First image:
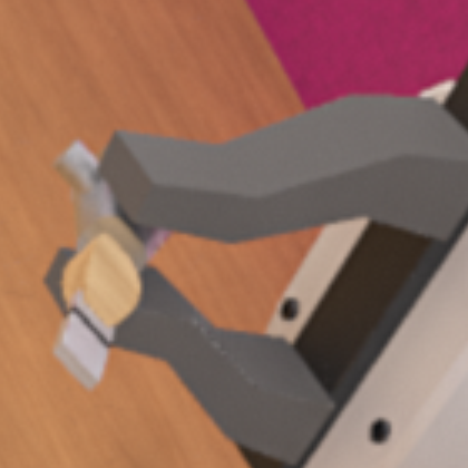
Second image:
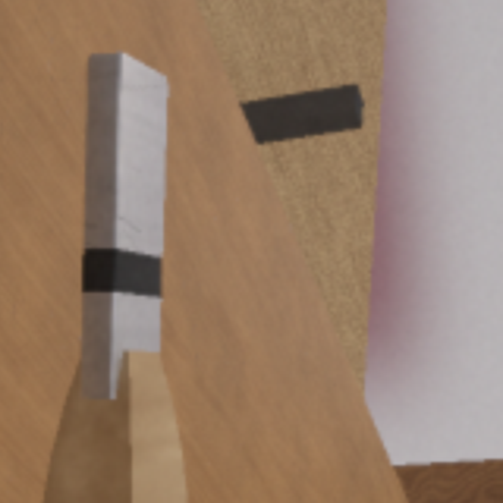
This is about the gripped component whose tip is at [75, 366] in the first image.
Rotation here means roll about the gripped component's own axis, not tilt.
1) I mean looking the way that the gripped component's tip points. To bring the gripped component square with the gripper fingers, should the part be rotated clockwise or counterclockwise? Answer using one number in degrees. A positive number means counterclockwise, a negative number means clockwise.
-22
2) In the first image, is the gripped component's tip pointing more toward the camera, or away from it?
toward
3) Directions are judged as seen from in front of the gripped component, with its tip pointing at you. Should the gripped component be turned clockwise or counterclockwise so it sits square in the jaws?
counterclockwise
